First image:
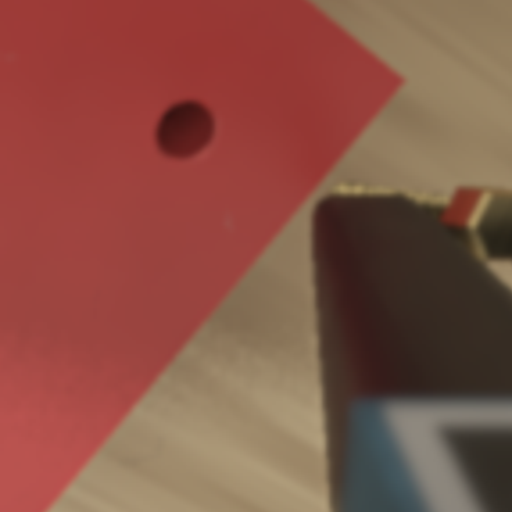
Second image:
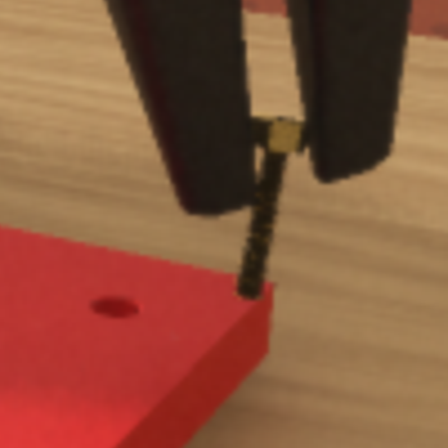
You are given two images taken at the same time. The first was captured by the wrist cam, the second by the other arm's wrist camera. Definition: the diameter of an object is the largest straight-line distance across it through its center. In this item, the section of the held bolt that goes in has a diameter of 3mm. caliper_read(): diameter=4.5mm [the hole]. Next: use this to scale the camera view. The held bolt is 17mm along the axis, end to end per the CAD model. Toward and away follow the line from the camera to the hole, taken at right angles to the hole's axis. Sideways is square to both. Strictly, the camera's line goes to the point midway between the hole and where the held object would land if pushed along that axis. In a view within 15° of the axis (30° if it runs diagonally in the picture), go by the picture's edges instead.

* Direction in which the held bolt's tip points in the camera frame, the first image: [-0.41, -0.03, 0.91]

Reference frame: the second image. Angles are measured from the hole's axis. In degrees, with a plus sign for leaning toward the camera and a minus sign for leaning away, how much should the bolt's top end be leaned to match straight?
+19°

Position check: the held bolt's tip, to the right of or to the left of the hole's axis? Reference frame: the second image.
Right

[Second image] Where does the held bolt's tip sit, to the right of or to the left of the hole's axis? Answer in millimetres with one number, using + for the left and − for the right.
-13
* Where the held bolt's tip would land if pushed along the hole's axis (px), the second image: (245, 321)
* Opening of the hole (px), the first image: (187, 131)
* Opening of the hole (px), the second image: (116, 306)

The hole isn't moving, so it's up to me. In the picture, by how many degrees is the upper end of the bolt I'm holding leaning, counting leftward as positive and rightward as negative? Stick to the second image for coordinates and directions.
-6°

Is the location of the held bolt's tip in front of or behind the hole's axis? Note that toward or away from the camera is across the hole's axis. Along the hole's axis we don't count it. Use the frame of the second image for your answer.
In front

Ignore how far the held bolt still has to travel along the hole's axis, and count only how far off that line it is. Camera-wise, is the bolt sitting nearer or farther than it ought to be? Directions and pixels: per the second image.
nearer
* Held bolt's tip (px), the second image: (247, 298)
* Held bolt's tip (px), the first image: (340, 201)
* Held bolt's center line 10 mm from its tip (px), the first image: (433, 216)
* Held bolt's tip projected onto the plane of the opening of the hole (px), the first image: (326, 189)
